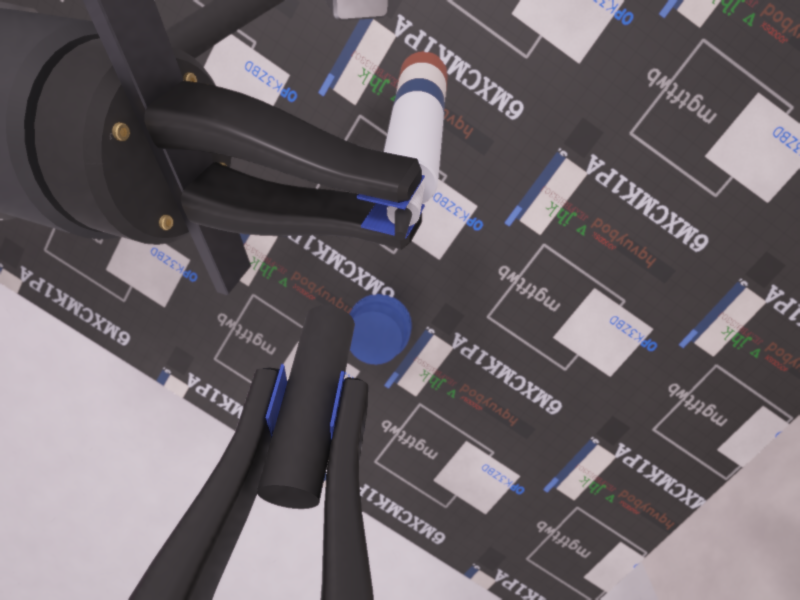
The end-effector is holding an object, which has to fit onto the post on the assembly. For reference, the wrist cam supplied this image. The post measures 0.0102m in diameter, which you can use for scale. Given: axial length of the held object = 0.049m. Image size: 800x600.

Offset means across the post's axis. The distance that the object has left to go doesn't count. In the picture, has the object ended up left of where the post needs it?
Yes
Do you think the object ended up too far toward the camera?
No
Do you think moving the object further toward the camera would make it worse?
No
